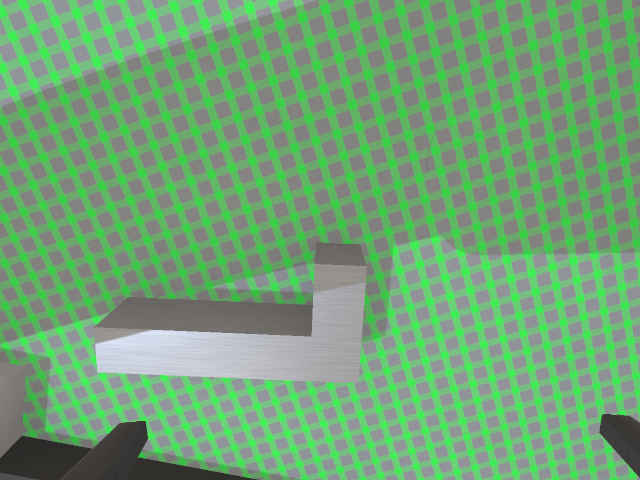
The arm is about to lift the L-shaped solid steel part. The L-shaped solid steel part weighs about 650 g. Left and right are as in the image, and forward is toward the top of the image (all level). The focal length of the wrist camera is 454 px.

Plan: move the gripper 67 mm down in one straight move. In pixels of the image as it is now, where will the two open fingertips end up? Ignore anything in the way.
[214, 313] and [493, 308]

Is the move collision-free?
Yes.
